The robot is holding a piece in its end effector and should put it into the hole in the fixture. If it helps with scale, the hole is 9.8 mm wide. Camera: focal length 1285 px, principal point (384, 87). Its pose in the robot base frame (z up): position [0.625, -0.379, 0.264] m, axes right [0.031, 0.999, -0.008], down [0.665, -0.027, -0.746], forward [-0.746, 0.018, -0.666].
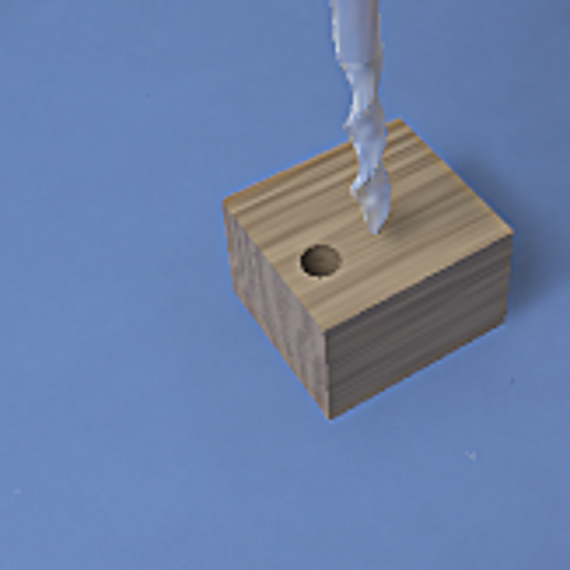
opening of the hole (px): (320, 260)
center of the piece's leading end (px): (373, 218)
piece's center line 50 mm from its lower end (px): (361, 77)
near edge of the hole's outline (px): (321, 277)
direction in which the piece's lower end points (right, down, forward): [0.04, 0.65, 0.76]
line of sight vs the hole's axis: 41°
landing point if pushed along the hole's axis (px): (373, 242)
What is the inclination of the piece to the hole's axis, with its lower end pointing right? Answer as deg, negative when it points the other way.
2
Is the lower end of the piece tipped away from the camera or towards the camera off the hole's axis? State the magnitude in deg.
away, 8°
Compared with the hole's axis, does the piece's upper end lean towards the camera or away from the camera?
towards
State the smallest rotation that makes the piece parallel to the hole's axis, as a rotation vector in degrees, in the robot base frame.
[-2, -8, 0]
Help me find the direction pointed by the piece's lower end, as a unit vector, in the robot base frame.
[-0.14, 0.04, -0.99]
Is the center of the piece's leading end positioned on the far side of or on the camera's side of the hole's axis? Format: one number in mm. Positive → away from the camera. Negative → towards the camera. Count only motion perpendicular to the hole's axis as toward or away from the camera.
4.8
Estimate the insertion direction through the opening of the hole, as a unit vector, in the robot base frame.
[0.00, 0.00, -1.00]
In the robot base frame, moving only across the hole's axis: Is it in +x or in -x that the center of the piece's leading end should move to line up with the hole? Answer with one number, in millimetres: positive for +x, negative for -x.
5.1
